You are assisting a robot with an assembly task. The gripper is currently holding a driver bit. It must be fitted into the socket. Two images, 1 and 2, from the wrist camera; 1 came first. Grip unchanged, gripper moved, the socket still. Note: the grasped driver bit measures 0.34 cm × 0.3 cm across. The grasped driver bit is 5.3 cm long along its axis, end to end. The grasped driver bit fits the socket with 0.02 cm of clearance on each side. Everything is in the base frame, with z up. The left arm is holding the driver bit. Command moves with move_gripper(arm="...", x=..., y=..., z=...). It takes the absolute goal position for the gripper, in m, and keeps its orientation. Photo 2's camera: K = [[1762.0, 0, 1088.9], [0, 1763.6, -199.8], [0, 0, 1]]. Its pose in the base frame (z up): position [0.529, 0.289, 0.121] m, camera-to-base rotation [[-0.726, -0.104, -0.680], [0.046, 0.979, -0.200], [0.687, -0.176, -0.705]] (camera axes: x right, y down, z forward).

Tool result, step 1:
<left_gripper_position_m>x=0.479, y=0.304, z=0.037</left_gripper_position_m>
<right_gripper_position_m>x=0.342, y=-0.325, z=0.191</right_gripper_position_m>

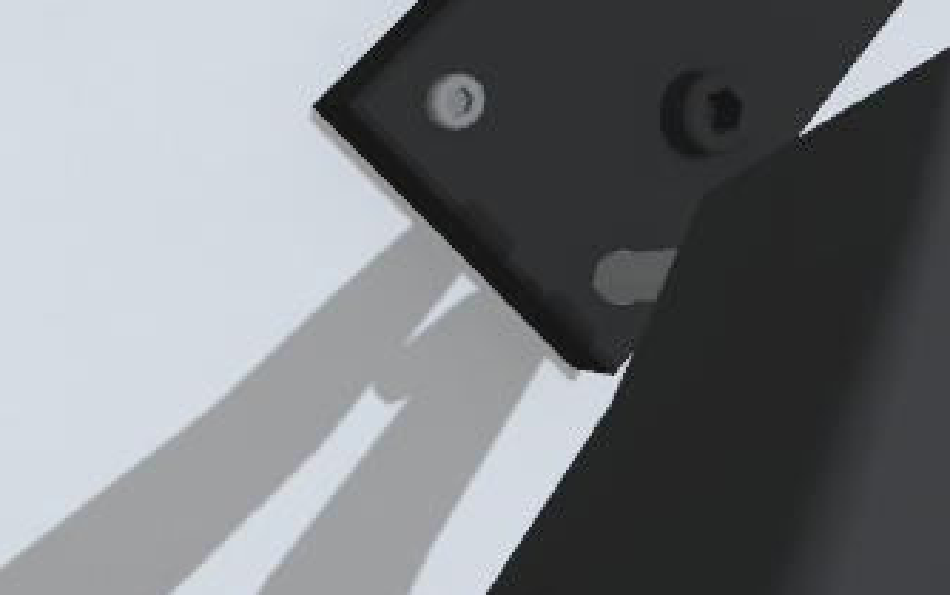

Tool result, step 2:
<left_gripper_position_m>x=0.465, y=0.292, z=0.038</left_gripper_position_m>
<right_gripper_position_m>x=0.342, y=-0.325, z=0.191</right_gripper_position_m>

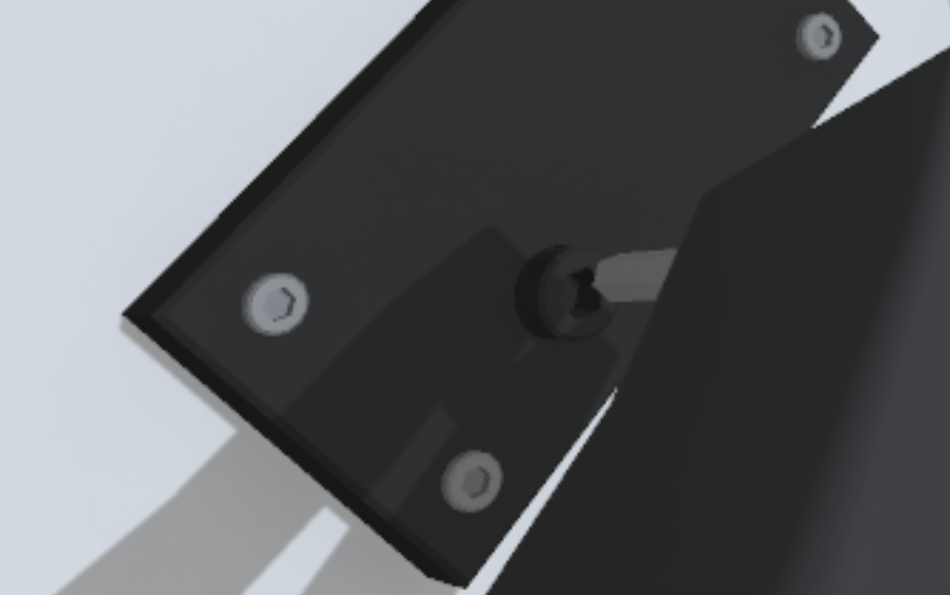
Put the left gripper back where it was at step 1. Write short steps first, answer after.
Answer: Now at x=0.465, y=0.292, z=0.038
Move by x=0.014, y=0.012, z=-0.001
x: 0.465 + 0.014 = 0.479
y: 0.292 + 0.012 = 0.304
z: 0.038 - 0.001 = 0.037
Answer: move_gripper(arm="left", x=0.479, y=0.304, z=0.037)

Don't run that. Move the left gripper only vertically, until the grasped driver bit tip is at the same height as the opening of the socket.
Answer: move_gripper(arm="left", x=0.465, y=0.292, z=0.028)
